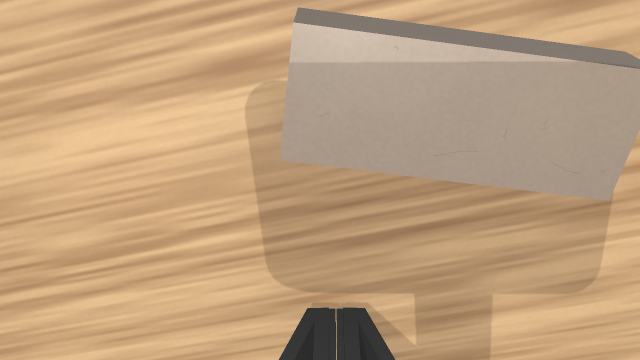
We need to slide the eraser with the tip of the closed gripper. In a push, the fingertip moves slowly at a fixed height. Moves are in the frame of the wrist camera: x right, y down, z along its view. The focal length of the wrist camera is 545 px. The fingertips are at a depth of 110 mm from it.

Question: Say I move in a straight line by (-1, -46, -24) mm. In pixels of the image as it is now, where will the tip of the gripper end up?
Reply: (332, 87)

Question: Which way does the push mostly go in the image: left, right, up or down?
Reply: up

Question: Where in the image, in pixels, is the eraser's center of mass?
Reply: (455, 105)

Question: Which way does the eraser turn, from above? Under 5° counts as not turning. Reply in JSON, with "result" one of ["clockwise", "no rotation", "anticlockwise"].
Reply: {"result": "clockwise"}

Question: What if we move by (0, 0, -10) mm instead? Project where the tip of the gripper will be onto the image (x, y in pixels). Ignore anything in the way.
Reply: (338, 353)
